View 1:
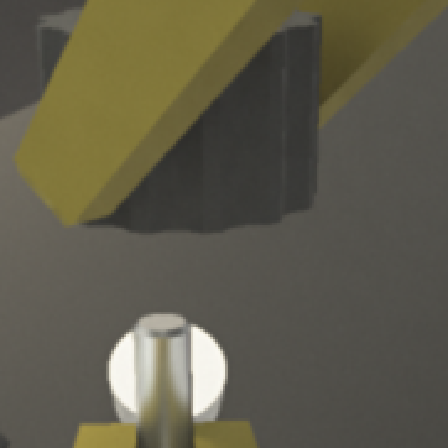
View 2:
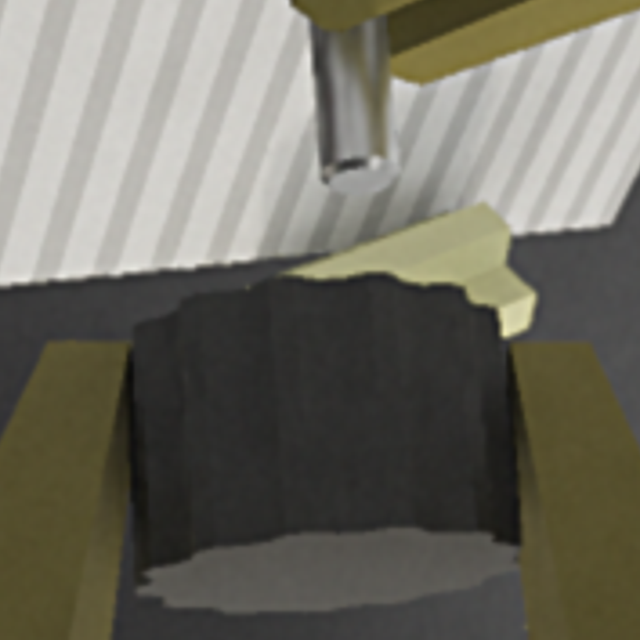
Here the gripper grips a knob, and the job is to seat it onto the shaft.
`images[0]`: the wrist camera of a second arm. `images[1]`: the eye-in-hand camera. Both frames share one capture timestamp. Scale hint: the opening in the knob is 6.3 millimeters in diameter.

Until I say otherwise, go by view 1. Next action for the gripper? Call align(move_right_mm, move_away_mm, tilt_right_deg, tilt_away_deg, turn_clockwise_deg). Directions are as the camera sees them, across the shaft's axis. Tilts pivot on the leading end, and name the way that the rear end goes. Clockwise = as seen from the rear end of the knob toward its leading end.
align(-2.2, -3.7, 0, 0, 0)
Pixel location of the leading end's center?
[181, 195]
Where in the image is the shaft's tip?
[162, 321]
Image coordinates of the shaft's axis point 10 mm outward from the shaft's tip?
[159, 226]
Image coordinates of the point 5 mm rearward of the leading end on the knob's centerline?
[180, 146]
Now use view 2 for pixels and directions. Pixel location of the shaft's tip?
[360, 181]
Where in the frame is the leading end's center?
[314, 340]
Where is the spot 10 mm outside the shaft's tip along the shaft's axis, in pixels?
[372, 308]
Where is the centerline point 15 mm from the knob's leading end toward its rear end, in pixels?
[330, 544]
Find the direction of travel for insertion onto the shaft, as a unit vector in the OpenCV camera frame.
[-0.08, -0.95, 0.30]
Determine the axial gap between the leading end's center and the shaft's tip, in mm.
12.0 mm
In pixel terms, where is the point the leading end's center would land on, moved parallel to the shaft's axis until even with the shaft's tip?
[302, 186]
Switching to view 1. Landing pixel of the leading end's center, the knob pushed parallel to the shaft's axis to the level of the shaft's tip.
[183, 309]
